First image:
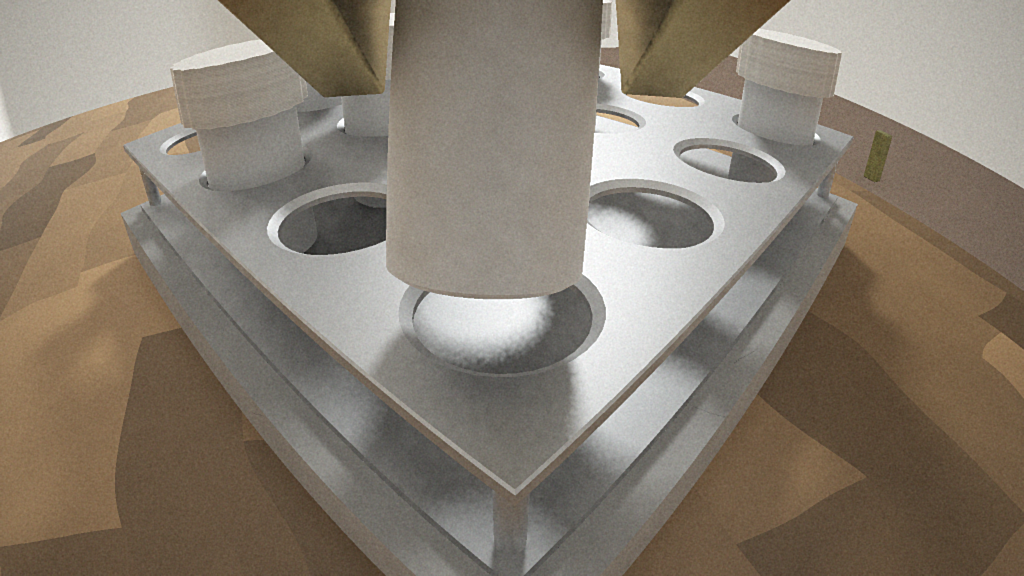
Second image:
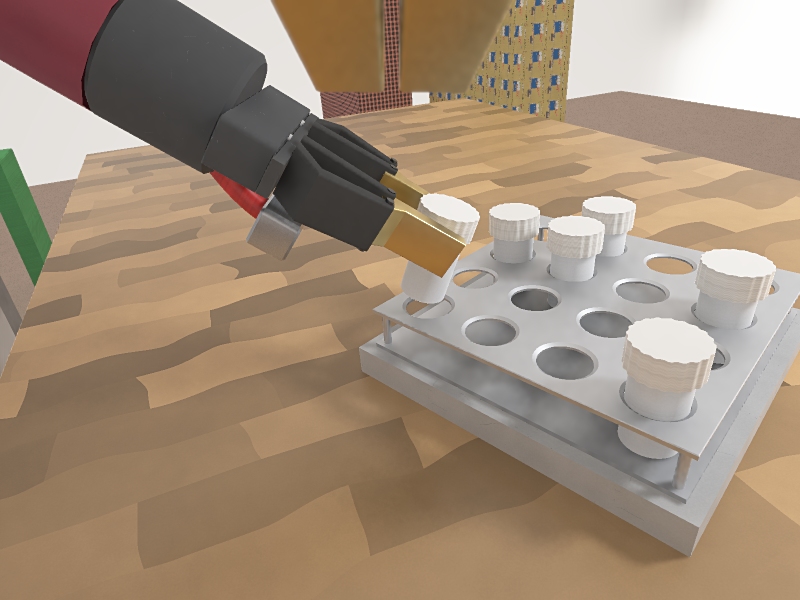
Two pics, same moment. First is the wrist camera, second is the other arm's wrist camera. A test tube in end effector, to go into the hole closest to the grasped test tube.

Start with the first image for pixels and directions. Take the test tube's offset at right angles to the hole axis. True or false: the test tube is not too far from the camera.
True

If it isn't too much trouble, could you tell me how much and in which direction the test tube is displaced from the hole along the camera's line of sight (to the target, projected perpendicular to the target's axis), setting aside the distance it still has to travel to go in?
3.5 mm toward the camera

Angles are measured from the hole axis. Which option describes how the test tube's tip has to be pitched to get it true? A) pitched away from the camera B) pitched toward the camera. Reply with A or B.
A

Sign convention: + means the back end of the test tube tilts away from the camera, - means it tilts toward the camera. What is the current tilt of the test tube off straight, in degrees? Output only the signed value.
+19

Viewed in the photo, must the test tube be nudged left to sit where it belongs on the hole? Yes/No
No

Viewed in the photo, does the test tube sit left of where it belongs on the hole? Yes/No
Yes

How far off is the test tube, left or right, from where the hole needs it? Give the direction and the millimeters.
2.6 mm left

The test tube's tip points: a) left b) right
a
